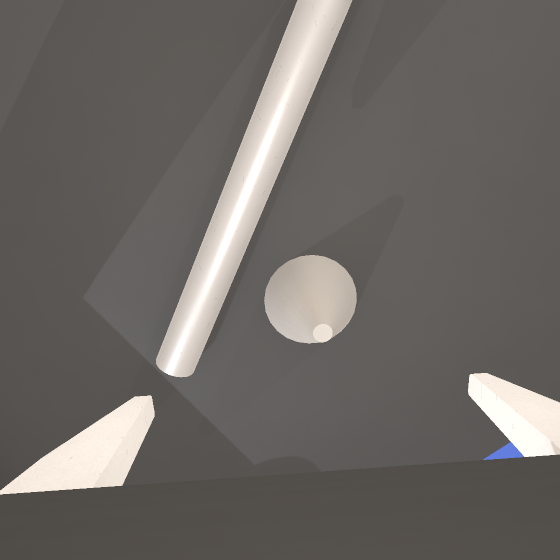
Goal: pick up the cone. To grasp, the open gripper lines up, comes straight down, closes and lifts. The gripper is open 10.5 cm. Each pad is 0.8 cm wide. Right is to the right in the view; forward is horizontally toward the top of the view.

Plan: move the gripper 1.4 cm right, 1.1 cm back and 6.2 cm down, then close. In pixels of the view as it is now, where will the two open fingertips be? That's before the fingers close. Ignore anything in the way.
(221, 349) and (425, 336)

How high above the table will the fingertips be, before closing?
3.0 cm

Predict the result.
A finger catches its edge, and pushes it aside.
